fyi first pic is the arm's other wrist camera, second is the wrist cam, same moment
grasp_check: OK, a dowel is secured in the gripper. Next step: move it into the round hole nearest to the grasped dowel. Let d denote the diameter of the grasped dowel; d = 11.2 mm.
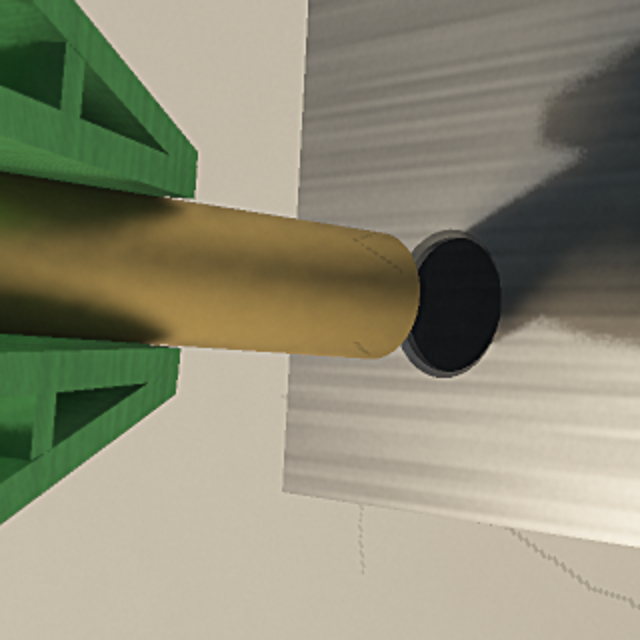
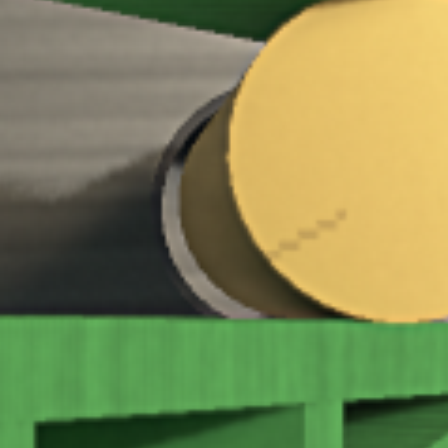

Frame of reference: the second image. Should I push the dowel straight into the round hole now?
Yes. It's lined up and straight, so guide it straight in.
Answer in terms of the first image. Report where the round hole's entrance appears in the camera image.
(445,303)
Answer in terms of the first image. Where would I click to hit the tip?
(374,295)
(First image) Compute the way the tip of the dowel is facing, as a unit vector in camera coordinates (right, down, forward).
[0.71, 0.03, 0.71]
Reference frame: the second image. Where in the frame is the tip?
(296,204)
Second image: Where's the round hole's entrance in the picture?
(287,212)
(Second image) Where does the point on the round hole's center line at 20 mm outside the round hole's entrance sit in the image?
(322,196)
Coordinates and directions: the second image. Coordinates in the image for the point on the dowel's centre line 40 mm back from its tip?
(390,160)
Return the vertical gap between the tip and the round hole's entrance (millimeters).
9.6 mm
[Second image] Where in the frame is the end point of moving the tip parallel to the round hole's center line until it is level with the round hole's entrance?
(281,212)
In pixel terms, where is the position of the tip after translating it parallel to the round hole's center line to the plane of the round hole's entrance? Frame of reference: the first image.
(448,304)
